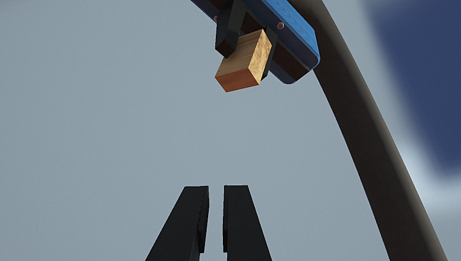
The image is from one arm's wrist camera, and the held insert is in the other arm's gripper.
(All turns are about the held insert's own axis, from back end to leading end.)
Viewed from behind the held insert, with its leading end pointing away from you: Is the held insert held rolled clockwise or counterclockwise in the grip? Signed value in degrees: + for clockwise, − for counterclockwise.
-19
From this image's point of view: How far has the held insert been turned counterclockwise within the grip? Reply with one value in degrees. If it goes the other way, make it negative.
-19
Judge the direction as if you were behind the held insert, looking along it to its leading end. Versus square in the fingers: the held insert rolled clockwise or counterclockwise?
Counterclockwise
